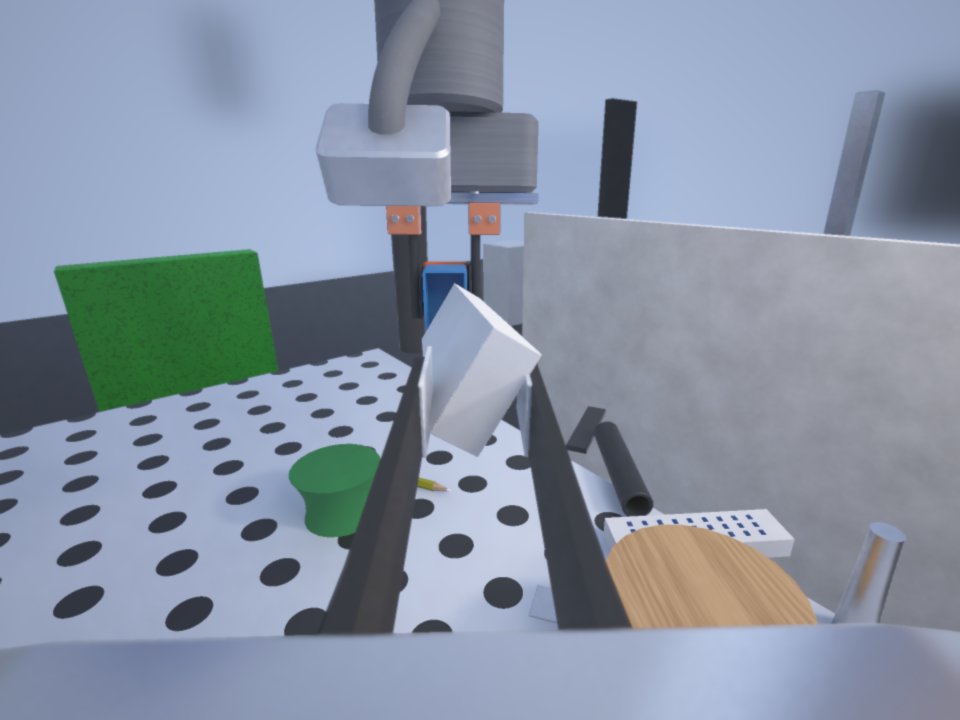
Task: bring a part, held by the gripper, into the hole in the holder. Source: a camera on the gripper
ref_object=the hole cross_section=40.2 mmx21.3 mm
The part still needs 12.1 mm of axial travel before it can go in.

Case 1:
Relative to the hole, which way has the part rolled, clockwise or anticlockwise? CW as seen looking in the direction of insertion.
clockwise

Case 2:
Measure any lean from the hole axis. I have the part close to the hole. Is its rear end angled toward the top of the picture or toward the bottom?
Top

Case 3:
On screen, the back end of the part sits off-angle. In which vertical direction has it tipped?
Up

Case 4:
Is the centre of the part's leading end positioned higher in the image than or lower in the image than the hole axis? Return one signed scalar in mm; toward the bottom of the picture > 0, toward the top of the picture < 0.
2.7

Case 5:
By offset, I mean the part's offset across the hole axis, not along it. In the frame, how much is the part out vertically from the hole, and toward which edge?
2.7 mm, toward the bottom edge

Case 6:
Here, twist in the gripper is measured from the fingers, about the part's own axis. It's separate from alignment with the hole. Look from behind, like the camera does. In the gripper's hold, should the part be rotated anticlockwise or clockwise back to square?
It should be rotated anticlockwise by 31 degrees.

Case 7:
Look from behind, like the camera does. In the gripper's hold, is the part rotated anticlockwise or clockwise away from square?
It's rotated clockwise by 31 degrees.

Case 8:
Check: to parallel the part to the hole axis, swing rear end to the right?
no

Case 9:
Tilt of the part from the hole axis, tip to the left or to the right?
left
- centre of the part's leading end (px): (450, 318)
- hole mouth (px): (445, 308)
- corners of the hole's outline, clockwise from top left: (425, 273), (464, 272), (465, 342), (427, 343)
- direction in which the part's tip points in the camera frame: [-0.15, -0.24, 0.96]
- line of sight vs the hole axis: 14 degrees
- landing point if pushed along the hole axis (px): (450, 313)
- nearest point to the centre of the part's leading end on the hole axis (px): (445, 314)
